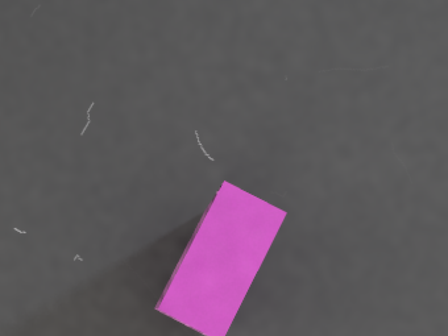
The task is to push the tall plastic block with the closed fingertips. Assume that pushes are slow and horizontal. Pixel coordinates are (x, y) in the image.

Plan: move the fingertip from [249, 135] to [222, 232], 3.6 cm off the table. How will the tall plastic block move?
It slides along with almost no turn.
